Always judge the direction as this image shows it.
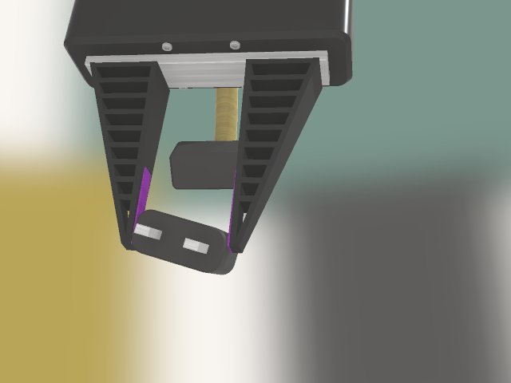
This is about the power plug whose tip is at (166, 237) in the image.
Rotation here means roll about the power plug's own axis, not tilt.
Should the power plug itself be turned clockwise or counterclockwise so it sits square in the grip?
Counterclockwise
